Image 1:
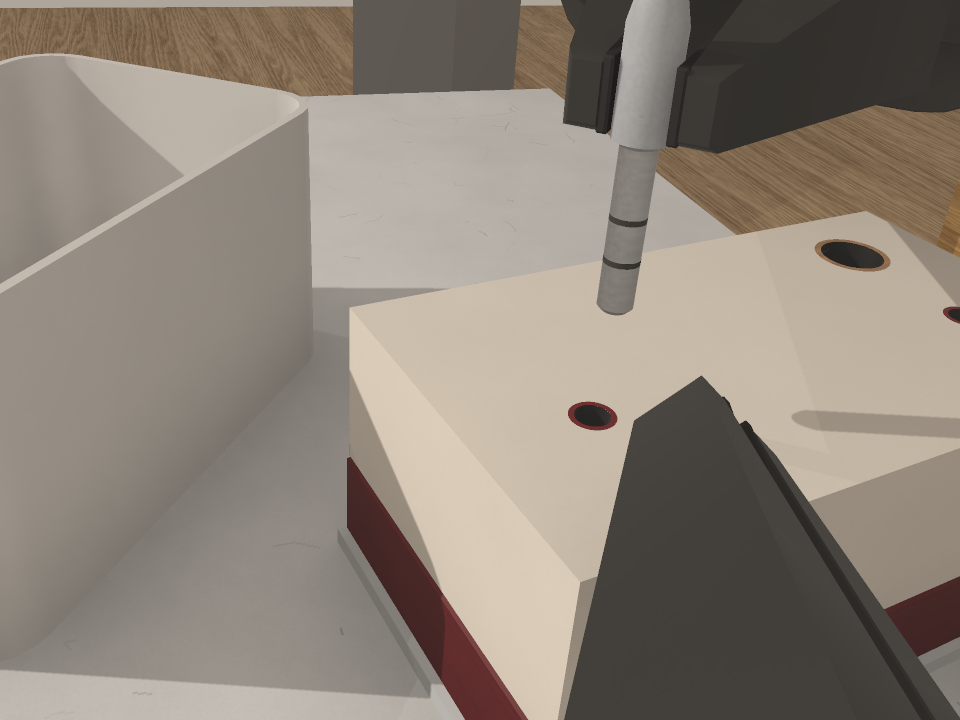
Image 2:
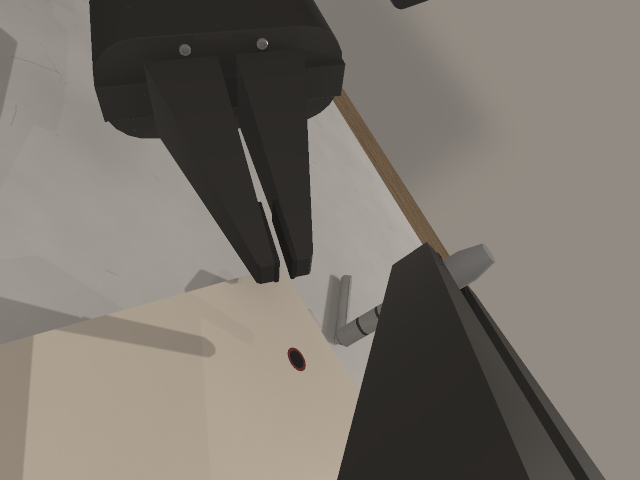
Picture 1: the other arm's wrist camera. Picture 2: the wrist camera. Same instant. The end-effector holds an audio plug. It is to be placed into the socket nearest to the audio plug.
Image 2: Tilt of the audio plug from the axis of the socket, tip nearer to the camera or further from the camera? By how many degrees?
Further, 1.1°

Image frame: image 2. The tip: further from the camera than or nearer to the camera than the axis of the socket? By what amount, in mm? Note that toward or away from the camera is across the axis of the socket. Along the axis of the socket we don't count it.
Nearer, 3 mm

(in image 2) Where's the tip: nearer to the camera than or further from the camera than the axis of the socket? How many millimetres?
Nearer, 3 mm

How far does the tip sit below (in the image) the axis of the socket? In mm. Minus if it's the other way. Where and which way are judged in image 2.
2

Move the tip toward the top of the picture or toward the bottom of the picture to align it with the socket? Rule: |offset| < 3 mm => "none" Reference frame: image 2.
none

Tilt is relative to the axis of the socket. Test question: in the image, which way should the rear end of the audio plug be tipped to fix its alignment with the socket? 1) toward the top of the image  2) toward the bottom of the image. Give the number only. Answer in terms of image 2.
1
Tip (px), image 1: [614, 309]
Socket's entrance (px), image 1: [592, 415]
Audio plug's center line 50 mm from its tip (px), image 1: [660, 8]
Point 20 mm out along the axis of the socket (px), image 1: [607, 319]
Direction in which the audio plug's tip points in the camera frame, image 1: [-0.07, 0.87, 0.49]
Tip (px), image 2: [340, 339]
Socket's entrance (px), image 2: [296, 359]
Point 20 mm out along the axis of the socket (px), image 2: [339, 331]
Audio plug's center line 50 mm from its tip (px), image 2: [474, 261]
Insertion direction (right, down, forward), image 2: [-0.74, 0.55, 0.39]
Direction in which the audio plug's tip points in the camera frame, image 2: [-0.74, 0.52, 0.42]
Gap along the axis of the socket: 20 mm
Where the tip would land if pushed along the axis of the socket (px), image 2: [296, 367]
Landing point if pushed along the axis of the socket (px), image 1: [598, 406]
